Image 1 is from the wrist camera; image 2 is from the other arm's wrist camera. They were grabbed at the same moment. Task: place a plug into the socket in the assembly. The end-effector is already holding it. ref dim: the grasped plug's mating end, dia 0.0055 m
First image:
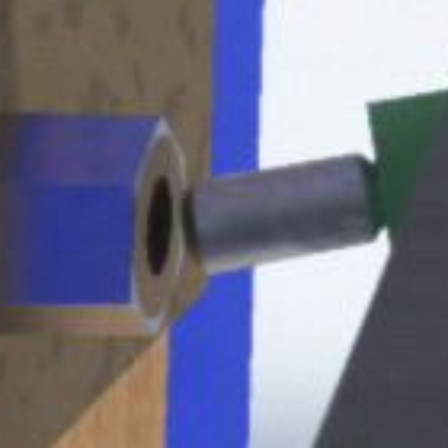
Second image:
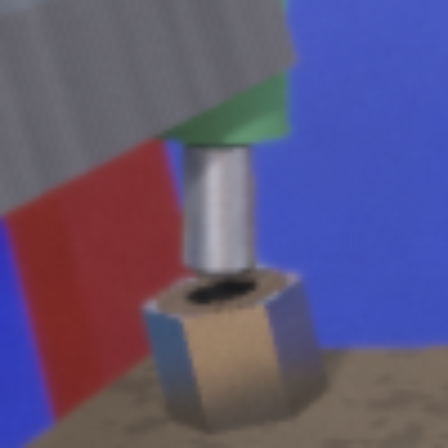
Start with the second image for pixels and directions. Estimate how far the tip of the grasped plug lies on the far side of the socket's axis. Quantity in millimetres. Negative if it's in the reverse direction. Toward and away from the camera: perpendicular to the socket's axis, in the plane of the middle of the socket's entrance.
-0.5
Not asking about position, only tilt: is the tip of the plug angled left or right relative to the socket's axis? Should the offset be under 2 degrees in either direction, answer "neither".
left
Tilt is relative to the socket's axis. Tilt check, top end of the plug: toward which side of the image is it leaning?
Right
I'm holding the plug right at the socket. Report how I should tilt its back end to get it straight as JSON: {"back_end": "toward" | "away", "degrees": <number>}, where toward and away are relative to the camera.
{"back_end": "toward", "degrees": 5}
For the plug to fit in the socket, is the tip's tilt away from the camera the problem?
No
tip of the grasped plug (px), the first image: [187, 230]
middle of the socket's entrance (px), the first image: [159, 226]
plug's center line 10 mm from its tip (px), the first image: [363, 197]
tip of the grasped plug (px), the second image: [221, 275]
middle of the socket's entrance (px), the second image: [221, 291]
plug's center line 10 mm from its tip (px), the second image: [217, 146]
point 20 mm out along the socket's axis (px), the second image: [161, 45]
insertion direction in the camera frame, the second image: [0.24, 0.97, 0.05]
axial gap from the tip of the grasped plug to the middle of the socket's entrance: 1.5 mm
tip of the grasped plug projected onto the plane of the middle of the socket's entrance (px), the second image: [225, 293]
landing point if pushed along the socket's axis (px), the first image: [161, 229]
